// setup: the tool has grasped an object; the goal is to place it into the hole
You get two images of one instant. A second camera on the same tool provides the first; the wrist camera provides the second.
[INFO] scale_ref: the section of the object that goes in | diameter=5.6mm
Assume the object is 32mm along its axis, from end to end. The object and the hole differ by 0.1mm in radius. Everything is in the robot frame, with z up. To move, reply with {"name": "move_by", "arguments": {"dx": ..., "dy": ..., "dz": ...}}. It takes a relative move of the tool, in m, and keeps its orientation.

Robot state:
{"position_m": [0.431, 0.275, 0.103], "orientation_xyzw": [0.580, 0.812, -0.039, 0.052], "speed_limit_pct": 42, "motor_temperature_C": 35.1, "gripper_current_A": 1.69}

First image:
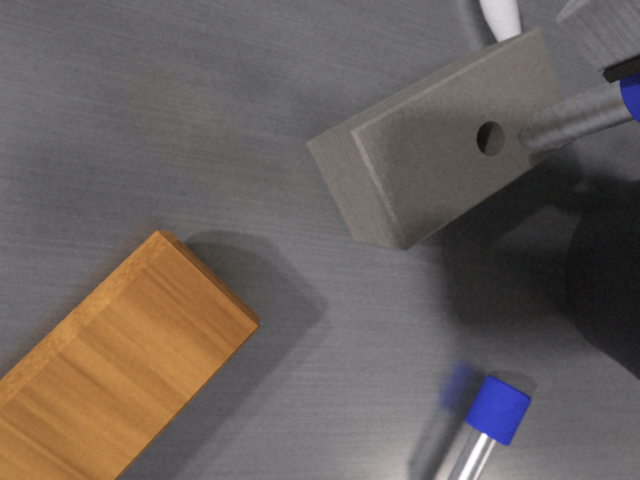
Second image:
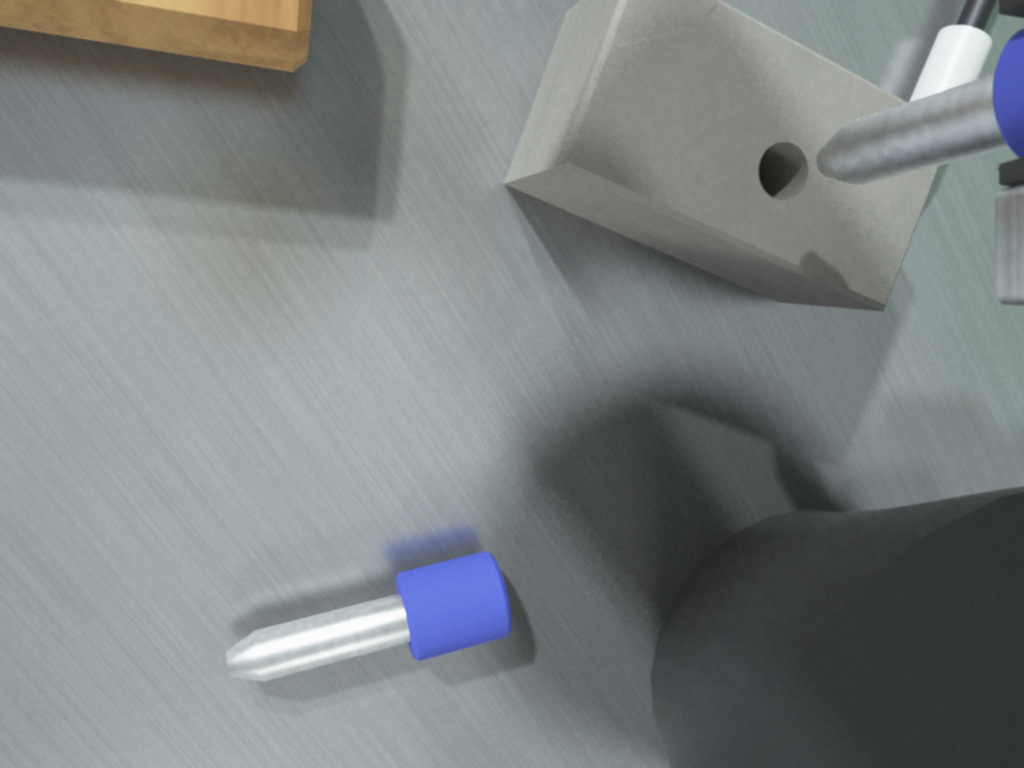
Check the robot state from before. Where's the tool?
[0.431, 0.275, 0.103]
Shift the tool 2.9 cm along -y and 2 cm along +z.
{"name": "move_by", "arguments": {"dx": 0.000, "dy": -0.029, "dz": 0.020}}
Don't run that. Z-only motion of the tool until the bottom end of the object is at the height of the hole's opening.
{"name": "move_by", "arguments": {"dx": 0.000, "dy": 0.000, "dz": -0.008}}
